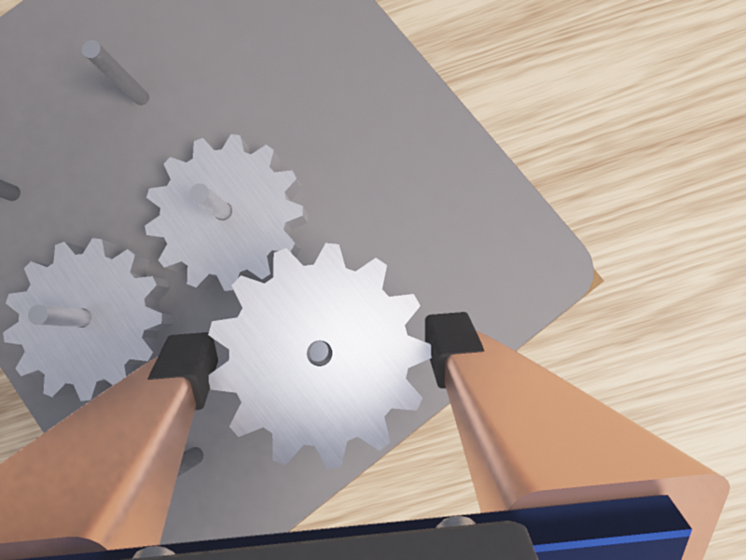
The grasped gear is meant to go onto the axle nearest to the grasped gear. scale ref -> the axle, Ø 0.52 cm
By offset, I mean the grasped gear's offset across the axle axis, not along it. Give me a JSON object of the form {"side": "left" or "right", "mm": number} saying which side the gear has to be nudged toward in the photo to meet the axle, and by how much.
{"side": "left", "mm": 2.4}

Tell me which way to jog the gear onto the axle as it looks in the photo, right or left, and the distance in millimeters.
Left, 2.4 millimeters

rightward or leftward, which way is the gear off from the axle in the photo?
rightward

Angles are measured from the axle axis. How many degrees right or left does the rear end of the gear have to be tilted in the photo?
5° left.

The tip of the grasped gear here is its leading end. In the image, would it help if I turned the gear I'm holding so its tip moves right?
Yes
